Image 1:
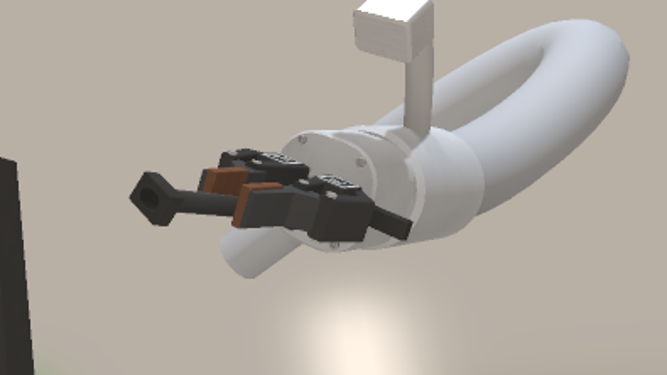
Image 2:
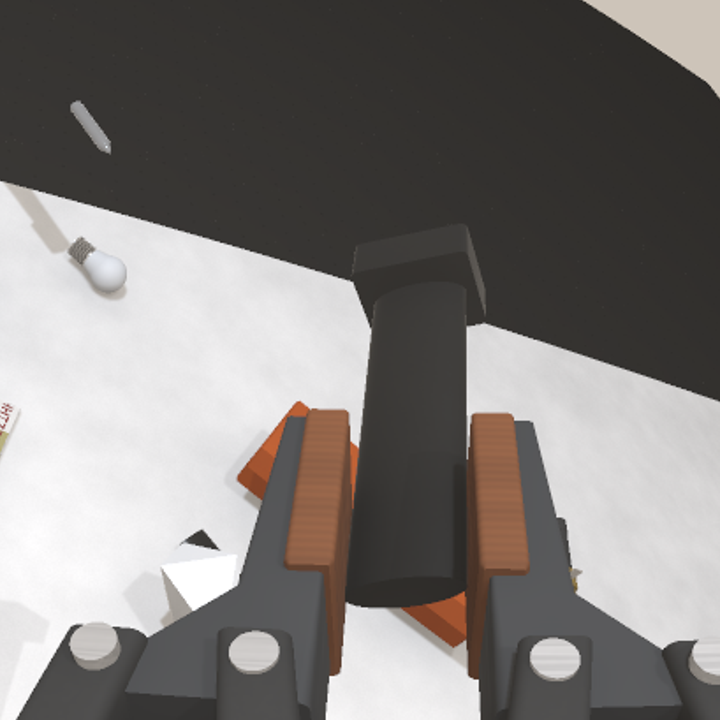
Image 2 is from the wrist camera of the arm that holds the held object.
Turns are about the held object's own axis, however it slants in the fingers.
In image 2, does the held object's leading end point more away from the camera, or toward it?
away

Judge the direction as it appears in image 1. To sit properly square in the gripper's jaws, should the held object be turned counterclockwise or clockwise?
counterclockwise

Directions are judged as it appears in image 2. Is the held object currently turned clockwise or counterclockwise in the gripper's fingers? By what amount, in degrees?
counterclockwise, 16.1°
